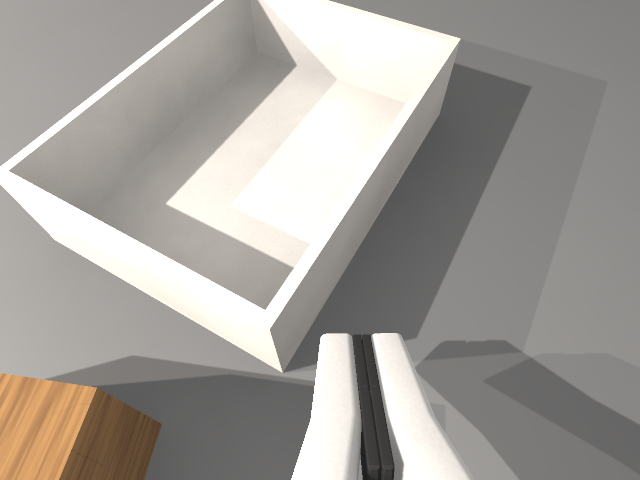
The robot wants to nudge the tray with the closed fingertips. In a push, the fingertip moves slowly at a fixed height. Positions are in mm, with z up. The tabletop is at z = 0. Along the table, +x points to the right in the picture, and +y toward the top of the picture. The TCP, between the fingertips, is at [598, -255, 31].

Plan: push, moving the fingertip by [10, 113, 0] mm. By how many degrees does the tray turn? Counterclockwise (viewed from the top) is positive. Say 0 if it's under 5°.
14

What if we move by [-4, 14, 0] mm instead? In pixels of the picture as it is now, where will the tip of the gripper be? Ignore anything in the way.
[346, 304]

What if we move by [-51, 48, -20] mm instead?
[216, 245]
